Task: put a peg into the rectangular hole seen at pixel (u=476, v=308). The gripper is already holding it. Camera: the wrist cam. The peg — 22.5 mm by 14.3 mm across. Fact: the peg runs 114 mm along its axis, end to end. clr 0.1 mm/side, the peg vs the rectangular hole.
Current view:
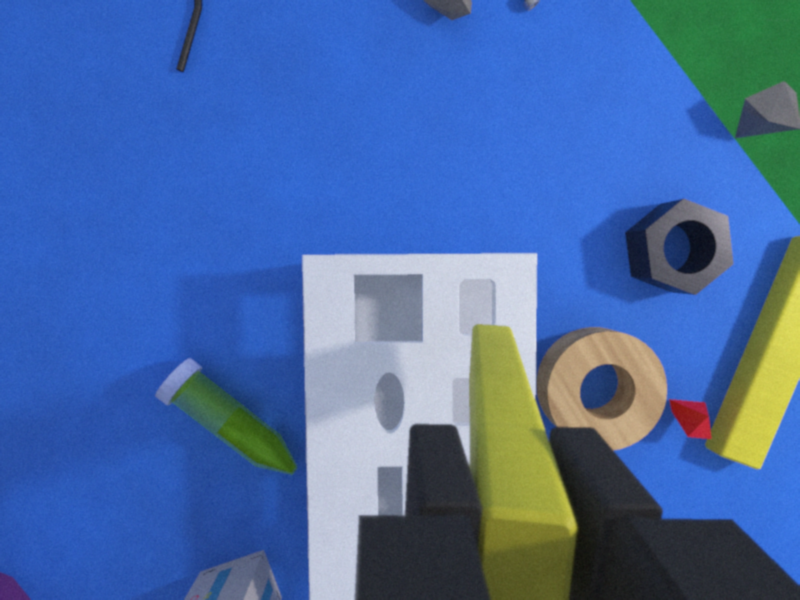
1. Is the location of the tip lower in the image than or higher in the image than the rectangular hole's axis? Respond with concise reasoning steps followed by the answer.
Tip at (490, 354), rectangular hole at (476, 308)
Gap along the axis ≈ 24.5 mm
Pushed straight in, it lands at (477, 343)
Its miss has a component of 35.6 px toward the bottom of the picture
Scale that way ≈ 2.42 px/mm
Offset = 35.6 / 2.42 = 14.7 mm
Answer: Lower
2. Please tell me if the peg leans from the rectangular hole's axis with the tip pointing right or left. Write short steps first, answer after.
Tip at (490, 354)
50 mm back along its center line: (498, 409)
If it were straight, that would be at (529, 386)
The difference has a component of 30.1 px left
At about 3.67 px/mm, that's 30.1 / 3.67 = 8.2 mm
Its back end leans asin(8.2 / 50) = 9° that way, so its tip points right
Answer: Right
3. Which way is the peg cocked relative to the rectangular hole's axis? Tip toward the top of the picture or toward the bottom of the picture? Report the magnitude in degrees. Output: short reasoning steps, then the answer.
Tip at (490, 354)
50 mm back along its center line: (498, 409)
If it were straight, that would be at (529, 386)
The difference has a component of 23.4 px toward the bottom of the picture
At about 3.64 px/mm, that's 23.4 / 3.64 = 6.4 mm
Its back end leans asin(6.4 / 50) = 7° that way, so its tip points toward the top of the picture
Answer: 7 degrees up
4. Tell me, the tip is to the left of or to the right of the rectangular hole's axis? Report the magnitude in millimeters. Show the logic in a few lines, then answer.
Tip at (490, 354), rectangular hole at (476, 308)
Gap along the axis ≈ 24.5 mm
Pushed straight in, it lands at (477, 343)
Its miss has a component of 1.1 px right
Scale that way ≈ 2.42 px/mm
Offset = 1.1 / 2.42 = 0.5 mm
Answer: 0.5 mm right
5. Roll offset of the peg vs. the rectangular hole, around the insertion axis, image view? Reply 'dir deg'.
cw 3
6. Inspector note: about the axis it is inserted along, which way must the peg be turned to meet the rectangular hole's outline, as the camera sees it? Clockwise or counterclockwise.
counterclockwise
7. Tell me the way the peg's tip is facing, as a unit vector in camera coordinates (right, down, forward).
[0.13, -0.20, 0.97]
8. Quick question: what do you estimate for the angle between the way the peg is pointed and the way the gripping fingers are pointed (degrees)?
10
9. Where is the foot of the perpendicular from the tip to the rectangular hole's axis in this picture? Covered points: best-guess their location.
(489, 313)
